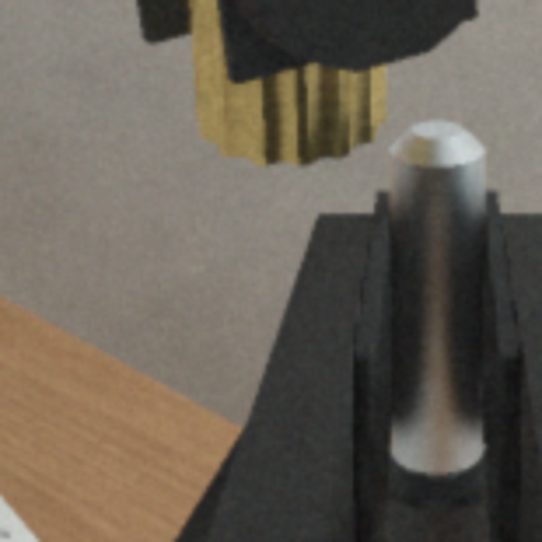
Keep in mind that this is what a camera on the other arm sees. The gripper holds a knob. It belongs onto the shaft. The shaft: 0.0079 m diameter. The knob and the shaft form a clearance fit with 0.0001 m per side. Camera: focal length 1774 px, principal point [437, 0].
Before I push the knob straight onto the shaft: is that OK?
No. Swing the knob's rear end 11° away from the viewer, pivoting on its leading end. Shift the knob 12 mm to the right and 6 mm away from the viewer. Then push it straight on.

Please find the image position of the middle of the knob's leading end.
[291, 118]

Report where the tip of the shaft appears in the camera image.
[437, 129]

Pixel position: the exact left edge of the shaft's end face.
[410, 129]

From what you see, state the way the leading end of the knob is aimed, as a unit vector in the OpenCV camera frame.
[0.00, 0.90, 0.44]

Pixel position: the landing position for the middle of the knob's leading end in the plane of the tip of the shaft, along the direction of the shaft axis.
[292, 155]

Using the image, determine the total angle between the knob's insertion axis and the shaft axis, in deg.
11
